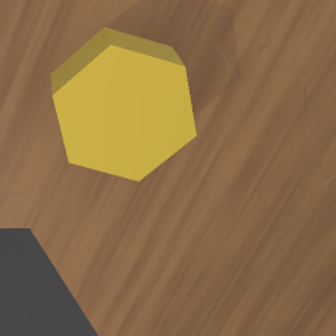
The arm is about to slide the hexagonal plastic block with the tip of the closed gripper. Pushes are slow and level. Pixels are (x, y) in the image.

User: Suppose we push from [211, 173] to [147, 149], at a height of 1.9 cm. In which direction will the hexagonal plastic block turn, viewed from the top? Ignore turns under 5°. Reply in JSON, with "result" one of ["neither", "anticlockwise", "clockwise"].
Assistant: {"result": "clockwise"}
